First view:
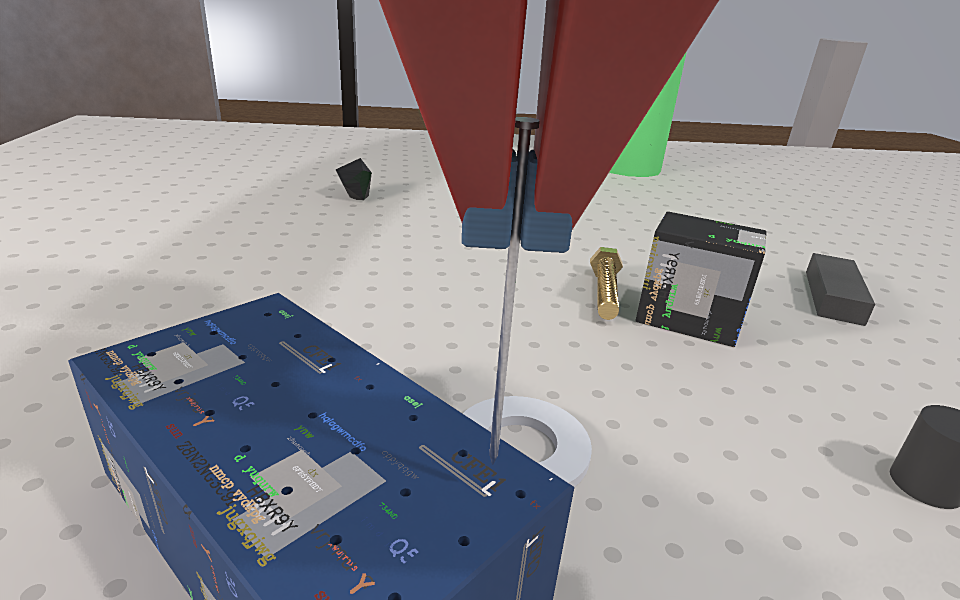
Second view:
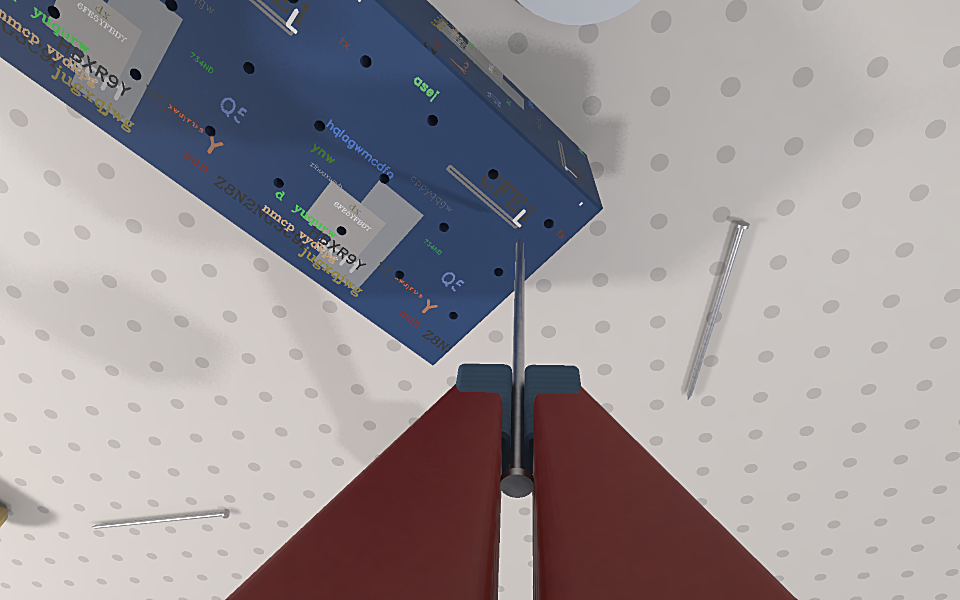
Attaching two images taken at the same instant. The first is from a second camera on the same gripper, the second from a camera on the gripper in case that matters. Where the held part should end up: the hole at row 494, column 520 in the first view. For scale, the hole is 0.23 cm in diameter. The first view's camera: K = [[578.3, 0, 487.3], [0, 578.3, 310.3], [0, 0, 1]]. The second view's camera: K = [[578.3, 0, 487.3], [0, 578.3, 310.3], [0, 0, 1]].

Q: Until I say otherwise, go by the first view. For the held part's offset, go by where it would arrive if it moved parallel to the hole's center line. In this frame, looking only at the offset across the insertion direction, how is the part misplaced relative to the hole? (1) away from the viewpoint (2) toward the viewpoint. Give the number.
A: 2
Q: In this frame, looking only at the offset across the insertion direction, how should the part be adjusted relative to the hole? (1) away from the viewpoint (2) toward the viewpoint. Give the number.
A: 1
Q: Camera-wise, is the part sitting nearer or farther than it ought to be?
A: nearer
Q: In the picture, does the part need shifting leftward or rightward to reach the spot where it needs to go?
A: It needs shifting rightward.
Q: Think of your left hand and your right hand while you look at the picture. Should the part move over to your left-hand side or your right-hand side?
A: It should move over to the right-hand side.
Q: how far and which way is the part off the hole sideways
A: 6.5 mm left
